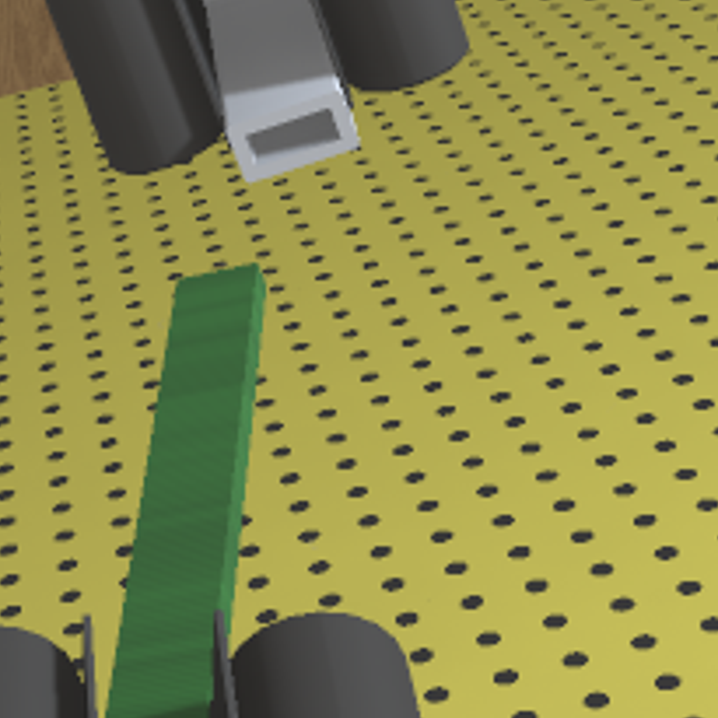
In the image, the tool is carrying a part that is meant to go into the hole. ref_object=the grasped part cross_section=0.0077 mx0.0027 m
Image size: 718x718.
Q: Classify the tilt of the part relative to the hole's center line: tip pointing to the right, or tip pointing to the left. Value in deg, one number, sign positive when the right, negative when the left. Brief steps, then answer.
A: Tip at (222, 280)
30 mm back along its center line: (190, 515)
If it were straight, that would be at (252, 497)
The difference has a component of 64.8 px to the left
At about 12.83 px/mm, that's 64.8 / 12.83 = 5.1 mm
Its back end leans asin(5.1 / 30) = 10° that way, so its tip points to the right
Answer: +10

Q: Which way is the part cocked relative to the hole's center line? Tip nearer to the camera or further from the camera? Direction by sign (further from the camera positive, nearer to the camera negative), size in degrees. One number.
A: -2

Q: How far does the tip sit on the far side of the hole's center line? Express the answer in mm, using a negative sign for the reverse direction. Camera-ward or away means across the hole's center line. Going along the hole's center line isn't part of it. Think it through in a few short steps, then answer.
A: Tip at (222, 280), hole at (293, 137)
Gap along the axis ≈ 18.2 mm
Pushed straight in, it lands at (207, 175)
Its miss has a component of 23.4 px further from the camera
Scale that way ≈ 8.78 px/mm
Offset = 23.4 / 8.78 = 2.7 mm
Answer: +2.7

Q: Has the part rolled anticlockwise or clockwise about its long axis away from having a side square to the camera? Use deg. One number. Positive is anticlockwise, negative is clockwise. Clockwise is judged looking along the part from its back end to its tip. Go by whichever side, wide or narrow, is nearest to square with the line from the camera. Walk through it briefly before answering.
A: Across its tip, its midline runs from (182, 288) to (262, 271)
Square to the camera, that would run from (180, 274) to (264, 286)
So it's rolled about 25° anticlockwise
Answer: +25

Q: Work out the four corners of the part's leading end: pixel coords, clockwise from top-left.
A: (177, 277), (257, 260), (267, 283), (186, 300)
